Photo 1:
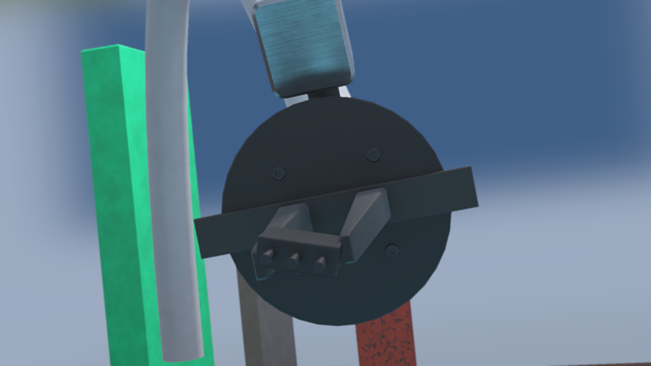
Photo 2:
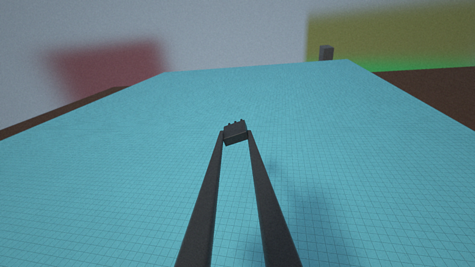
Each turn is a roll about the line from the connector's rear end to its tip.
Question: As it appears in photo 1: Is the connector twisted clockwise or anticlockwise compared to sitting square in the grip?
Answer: Clockwise

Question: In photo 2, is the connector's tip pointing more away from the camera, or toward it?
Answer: Away

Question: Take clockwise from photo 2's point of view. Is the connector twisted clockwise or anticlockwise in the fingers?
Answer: Anticlockwise

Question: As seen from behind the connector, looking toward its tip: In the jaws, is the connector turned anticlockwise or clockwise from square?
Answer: Anticlockwise

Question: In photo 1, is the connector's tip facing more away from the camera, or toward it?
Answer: Toward

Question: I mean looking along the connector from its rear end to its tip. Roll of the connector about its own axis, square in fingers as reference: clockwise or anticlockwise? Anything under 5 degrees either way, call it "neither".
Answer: Anticlockwise
